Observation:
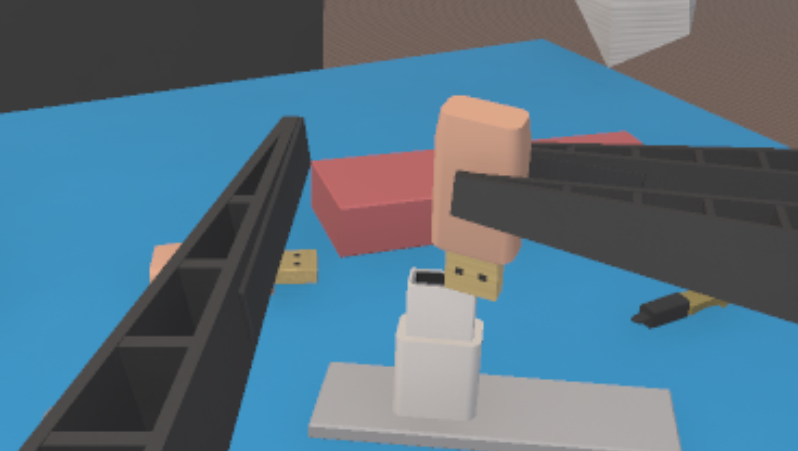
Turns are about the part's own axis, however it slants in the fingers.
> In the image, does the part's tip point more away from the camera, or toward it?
away
